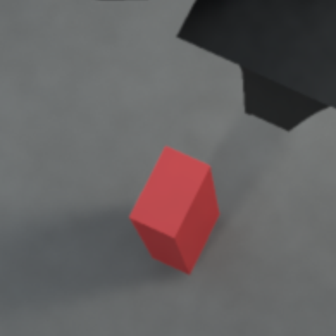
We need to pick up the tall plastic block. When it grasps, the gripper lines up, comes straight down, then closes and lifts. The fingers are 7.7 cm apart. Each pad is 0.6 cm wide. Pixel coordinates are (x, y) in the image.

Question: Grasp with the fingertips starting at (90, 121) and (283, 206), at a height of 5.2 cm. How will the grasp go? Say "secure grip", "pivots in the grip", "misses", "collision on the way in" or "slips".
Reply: secure grip
